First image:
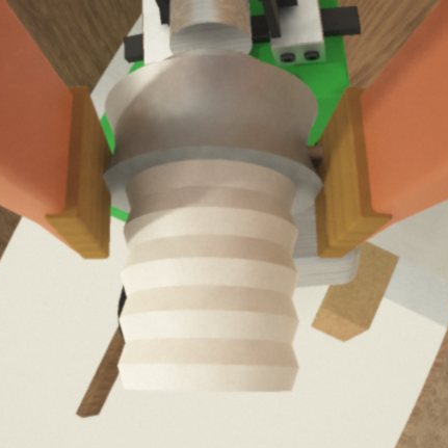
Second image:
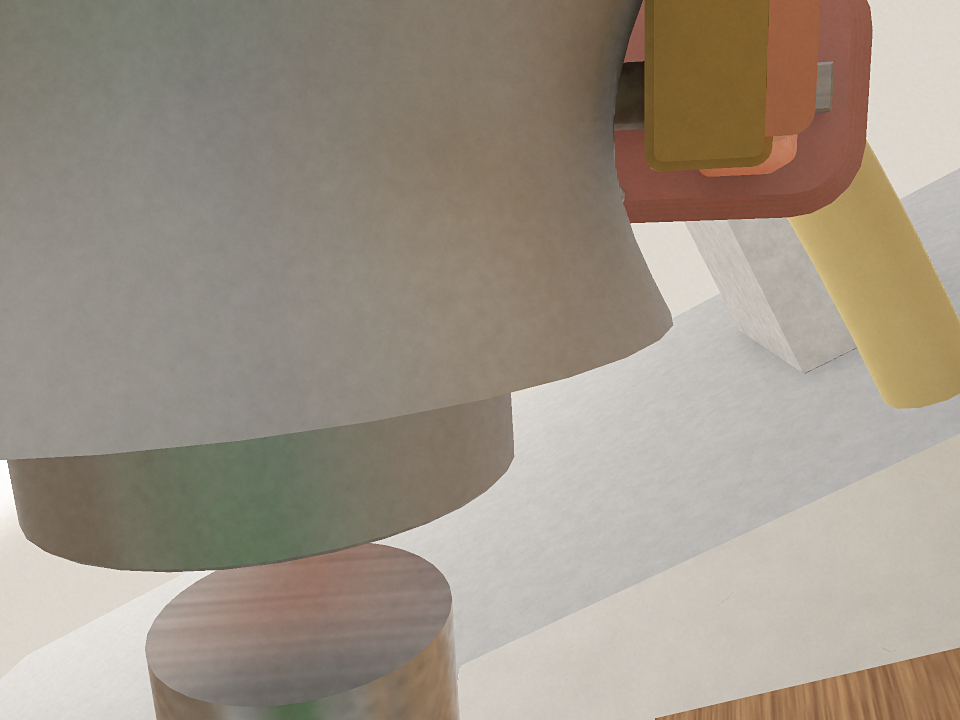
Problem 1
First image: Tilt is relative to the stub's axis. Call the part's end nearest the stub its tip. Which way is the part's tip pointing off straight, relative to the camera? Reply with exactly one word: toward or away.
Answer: away
